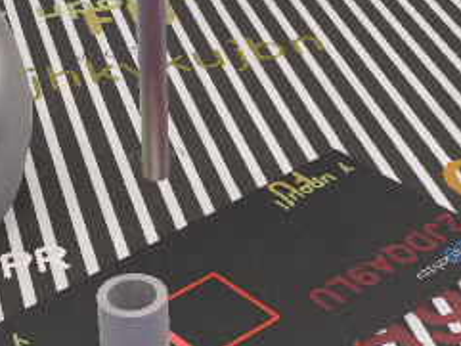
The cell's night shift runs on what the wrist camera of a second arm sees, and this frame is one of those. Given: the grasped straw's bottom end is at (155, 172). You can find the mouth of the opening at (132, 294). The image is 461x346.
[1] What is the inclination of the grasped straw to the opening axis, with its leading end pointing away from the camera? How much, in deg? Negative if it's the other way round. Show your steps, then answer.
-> If it were straight, the grasped straw would be seen about 57° from end-on
It's seen about 42° from end-on
Its rear end leans 57 - 42 = 15° towards the camera, so its leading end points away from the camera
Final answer: 15
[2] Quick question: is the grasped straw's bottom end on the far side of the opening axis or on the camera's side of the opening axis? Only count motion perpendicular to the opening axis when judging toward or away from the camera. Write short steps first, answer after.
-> Leading end at (155, 172), opening at (132, 294)
Gap along the axis ≈ 12.6 mm
Pushed straight in, it lands at (158, 229)
Its miss has a component of 64.0 px away from the camera
Scale that way ≈ 3.34 px/mm
Offset = 64.0 / 3.34 = 19.2 mm
Final answer: Far side
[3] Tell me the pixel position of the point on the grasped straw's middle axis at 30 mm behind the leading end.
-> (152, 51)
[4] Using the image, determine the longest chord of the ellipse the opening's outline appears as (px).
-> 50 px
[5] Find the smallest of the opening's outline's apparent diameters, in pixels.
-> 31 px
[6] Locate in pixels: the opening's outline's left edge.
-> (107, 296)
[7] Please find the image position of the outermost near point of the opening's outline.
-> (132, 310)
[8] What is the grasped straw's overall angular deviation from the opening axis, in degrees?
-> 15 degrees
